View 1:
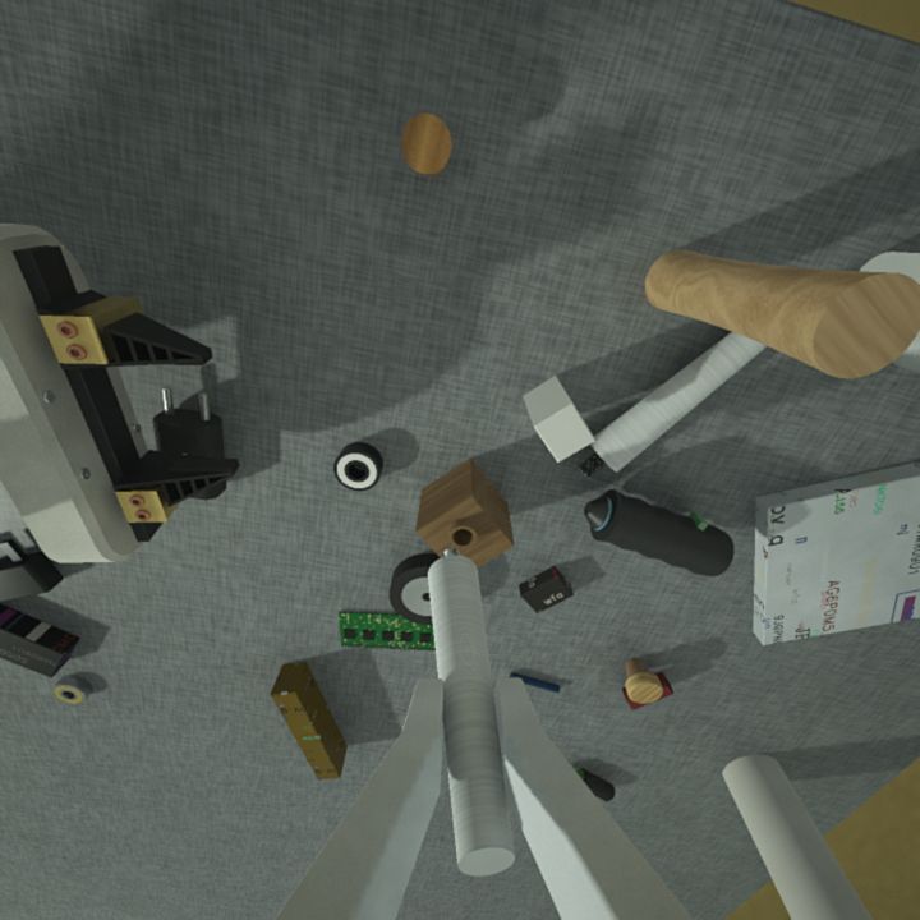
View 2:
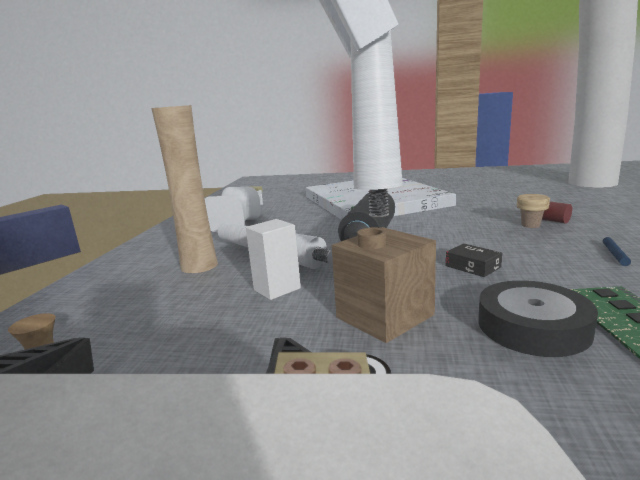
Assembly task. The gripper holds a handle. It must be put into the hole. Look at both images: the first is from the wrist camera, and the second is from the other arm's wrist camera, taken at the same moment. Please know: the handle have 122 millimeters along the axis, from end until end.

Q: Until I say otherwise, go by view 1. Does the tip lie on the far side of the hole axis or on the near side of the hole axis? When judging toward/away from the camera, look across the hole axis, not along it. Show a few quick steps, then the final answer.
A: View 1: tip at [450, 555], hole at [463, 537]
View 2: tip at [379, 215], hole at [371, 231]
Let g be the gap along the axis, d the offset away from view 1's camera, and s the offset to the right in view 1
s ≈ -6.1 mm
In view 1 it looks 8.7 mm out along the axis: 0.61 g + 0.8 d + 0.02 s = 8.7
In view 2 it looks 7.9 mm out along the axis: 0.95 g + 0.04 d + 0.31 s = 7.9
Solving: g = 10.2 mm, d = 3.3 mm
Answer: Far side
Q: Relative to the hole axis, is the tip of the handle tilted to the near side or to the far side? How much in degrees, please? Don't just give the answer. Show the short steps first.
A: If it were straight, the handle would be seen about 39° from end-on
It's seen about 39° from end-on
Its rear end leans 39 - 39 = 0°
Answer: 0°
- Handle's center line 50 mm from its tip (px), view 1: [460, 635]
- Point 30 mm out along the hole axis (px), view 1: [462, 578]
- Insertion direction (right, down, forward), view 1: [0.01, -0.46, 0.89]
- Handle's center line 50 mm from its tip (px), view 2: [374, 110]
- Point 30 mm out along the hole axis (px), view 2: [369, 173]
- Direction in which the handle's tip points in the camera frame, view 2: [0.08, 0.97, 0.22]
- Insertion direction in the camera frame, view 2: [0.07, 0.94, 0.32]
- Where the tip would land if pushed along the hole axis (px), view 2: [379, 234]
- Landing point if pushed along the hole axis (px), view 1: [451, 542]
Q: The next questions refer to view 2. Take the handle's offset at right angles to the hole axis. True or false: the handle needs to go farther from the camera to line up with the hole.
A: True
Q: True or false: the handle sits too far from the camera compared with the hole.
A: False
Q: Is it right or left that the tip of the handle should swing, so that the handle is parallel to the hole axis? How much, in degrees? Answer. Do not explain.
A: Left, 1°
